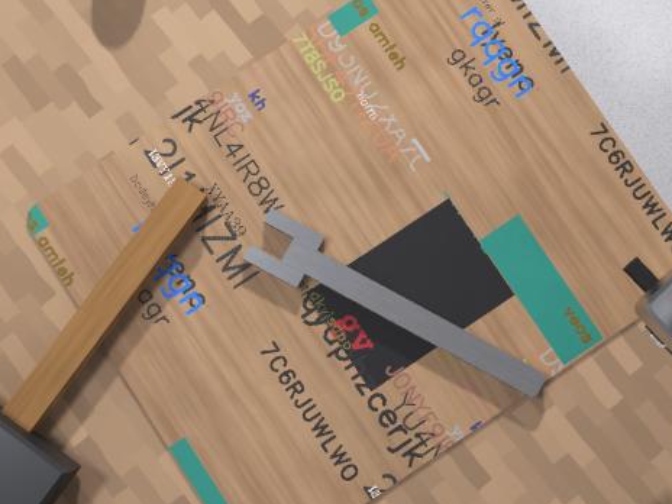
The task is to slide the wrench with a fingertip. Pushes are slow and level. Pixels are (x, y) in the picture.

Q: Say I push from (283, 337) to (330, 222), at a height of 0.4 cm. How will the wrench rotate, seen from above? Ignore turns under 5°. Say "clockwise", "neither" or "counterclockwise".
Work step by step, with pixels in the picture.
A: In the picture, it goes mostly up.
The center of mass is at (384, 302).
The push's line passes left of the center of mass.
Pushing up, left of the center of mass, turns it clockwise.
Answer: clockwise
